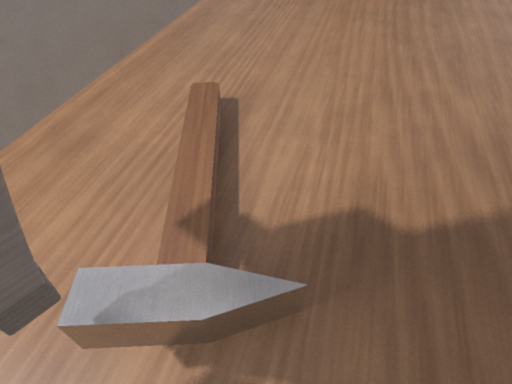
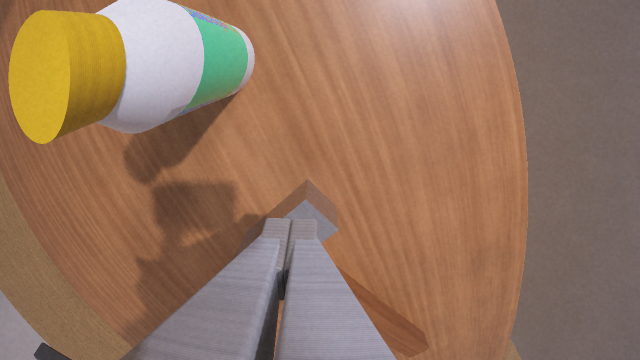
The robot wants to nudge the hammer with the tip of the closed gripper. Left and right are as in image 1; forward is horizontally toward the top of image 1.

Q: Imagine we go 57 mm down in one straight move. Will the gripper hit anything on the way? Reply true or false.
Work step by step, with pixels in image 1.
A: Path of the gripper's tip: (23, 296) to (89, 354)
Height above the table: 58 mm to 0 mm
After 32 mm, a finger hits the hammer at (81, 315).
Answer: true
